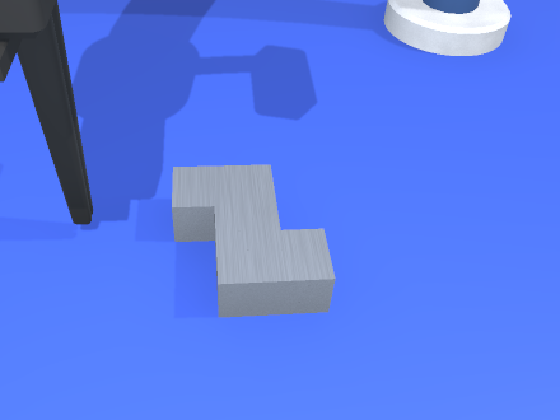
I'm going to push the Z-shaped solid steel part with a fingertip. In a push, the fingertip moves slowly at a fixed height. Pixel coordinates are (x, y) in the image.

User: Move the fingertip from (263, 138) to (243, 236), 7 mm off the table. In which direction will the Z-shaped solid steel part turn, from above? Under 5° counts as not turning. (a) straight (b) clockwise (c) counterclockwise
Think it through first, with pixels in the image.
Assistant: In the image, it goes mostly down.
The center of mass is at (246, 235). Projected to the push's height, it's at (246, 241).
The push's line passes through the center of mass.
Pushing down, through the center of mass, slides it with almost no turn.
Answer: a
